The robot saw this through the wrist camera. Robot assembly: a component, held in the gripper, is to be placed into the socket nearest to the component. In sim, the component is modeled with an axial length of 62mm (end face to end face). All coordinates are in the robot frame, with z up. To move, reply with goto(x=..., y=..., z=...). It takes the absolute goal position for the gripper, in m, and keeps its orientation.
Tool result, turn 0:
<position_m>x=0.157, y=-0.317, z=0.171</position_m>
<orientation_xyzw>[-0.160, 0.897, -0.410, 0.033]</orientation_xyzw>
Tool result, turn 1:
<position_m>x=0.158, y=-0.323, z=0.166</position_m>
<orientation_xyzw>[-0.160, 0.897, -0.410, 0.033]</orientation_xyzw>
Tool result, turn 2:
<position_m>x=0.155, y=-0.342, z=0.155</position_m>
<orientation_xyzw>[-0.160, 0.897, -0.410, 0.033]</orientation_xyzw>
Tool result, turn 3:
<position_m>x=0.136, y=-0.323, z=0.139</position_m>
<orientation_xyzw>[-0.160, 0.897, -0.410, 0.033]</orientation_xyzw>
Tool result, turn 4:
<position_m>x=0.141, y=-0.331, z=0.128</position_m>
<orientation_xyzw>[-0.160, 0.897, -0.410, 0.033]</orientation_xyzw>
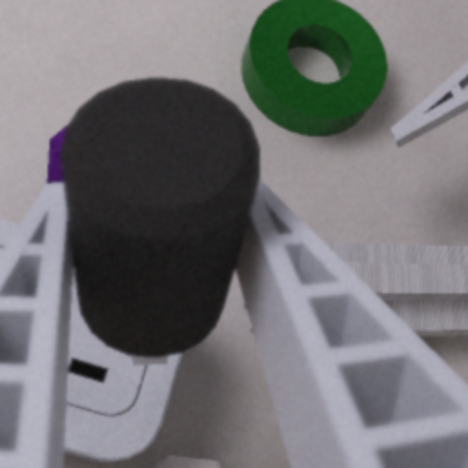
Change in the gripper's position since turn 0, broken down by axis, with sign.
x=-0.016, y=-0.014, z=-0.043
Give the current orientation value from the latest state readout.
[-0.160, 0.897, -0.410, 0.033]
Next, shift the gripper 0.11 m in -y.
goto(x=0.141, y=-0.441, z=0.128)
